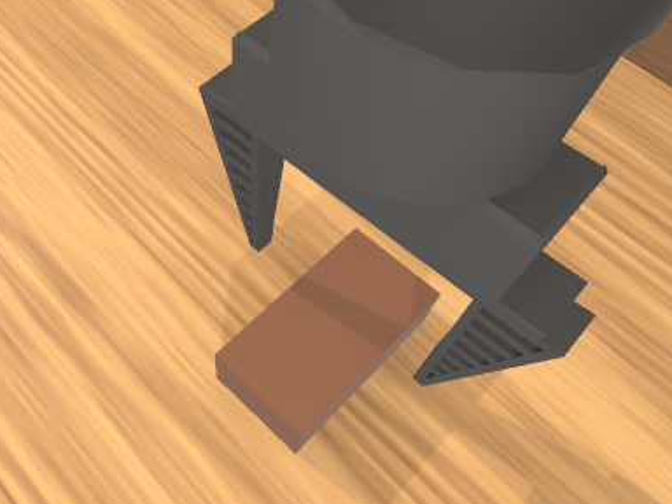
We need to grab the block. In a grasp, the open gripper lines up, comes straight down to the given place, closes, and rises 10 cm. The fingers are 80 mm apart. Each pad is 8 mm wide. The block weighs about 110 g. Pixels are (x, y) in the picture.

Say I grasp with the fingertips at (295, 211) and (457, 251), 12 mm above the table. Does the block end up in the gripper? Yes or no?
No
